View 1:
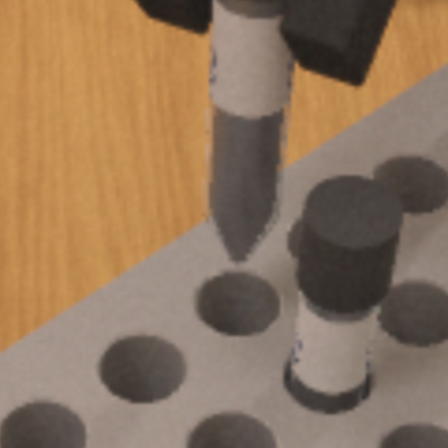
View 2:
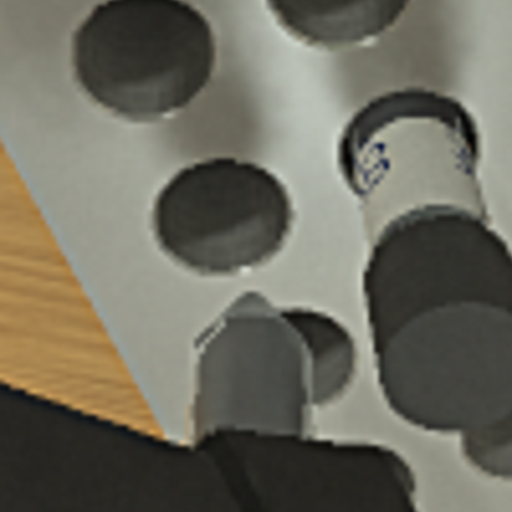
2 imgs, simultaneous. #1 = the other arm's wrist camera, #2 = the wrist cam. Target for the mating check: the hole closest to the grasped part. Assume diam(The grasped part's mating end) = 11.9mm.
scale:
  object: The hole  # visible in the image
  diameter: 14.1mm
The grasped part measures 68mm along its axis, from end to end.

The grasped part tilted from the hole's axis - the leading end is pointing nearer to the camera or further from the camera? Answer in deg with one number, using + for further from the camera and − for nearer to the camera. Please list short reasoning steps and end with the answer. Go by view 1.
If it were straight, the grasped part would be seen about 42° from end-on
It's seen about 47° from end-on
Its back end leans 47 - 42 = 5° further from the camera, so its leading end points nearer to the camera
So: -5

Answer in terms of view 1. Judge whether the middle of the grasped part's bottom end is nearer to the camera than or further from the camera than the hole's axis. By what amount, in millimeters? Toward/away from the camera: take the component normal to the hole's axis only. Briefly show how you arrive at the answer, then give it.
View 1: leading end at (237, 260), hole at (238, 301)
View 2: leading end at (252, 303), hole at (222, 218)
Let g be the gap along the axis, d the offset away from view 1's camera, and s the offset to the right in view 1
s ≈ -0.6 mm
In view 1 it looks 6.5 mm out along the axis: 0.66 g + 0.75 d = 6.5
In view 2 it looks 8.8 mm out along the axis: 0.54 g - 0.4 d - 0.75 s = 8.8
Solving: g = 13.2 mm, d = -3.0 mm
So: 3.0 mm nearer
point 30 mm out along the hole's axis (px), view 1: (249, 171)
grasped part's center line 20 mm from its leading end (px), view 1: (244, 163)
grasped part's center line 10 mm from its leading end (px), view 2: (250, 361)
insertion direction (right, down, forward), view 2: [-0.14, -0.69, 0.71]
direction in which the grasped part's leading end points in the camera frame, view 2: [-0.08, -0.67, 0.74]
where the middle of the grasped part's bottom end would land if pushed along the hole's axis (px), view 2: (245, 232)
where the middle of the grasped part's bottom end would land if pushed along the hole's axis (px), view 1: (233, 315)

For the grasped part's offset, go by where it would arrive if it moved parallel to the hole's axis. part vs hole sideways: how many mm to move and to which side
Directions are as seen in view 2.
2.4 mm, left

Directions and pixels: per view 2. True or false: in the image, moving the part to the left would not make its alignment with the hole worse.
True
